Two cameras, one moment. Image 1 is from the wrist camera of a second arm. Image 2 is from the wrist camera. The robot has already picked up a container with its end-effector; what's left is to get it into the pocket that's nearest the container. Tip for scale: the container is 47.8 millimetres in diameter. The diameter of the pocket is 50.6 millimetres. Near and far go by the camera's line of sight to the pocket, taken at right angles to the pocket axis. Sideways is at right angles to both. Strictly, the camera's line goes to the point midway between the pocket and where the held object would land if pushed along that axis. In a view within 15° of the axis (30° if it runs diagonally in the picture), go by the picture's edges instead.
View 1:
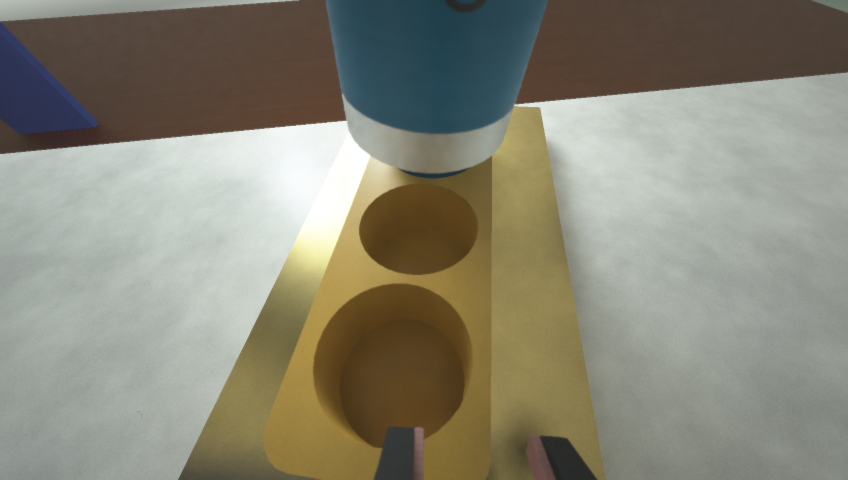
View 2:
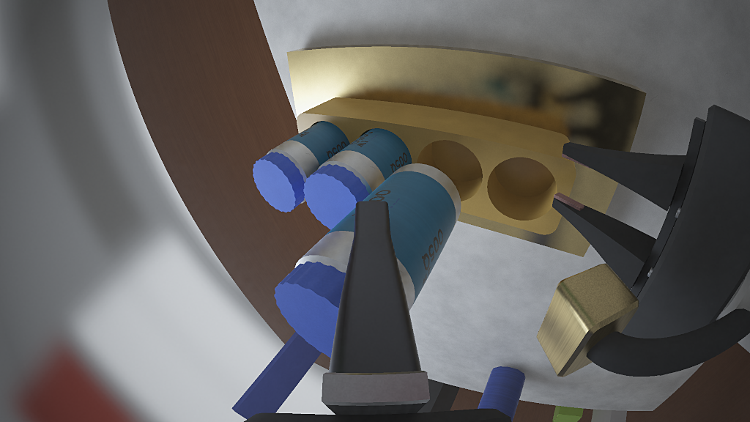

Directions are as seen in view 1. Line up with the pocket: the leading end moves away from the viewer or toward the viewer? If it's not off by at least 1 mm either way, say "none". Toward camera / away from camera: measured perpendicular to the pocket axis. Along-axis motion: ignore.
Toward

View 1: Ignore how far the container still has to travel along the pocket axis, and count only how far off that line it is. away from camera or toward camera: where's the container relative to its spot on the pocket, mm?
away from camera, 2 mm

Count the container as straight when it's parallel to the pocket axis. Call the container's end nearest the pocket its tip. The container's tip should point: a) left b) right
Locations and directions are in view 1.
b

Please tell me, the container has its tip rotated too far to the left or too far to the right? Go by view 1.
Too far to the left.

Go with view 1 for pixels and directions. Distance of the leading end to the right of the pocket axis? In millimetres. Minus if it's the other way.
4
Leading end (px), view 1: (426, 125)
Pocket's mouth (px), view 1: (418, 223)
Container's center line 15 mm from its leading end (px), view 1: (430, 75)
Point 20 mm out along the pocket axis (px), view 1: (416, 188)
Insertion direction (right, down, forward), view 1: [0.02, 0.59, 0.80]
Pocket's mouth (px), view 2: (448, 172)
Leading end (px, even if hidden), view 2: (423, 199)
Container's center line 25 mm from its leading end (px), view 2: (407, 220)
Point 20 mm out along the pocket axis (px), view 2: (440, 185)
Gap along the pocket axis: 44 mm
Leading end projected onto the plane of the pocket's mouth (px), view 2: (445, 166)
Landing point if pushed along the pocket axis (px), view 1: (428, 220)
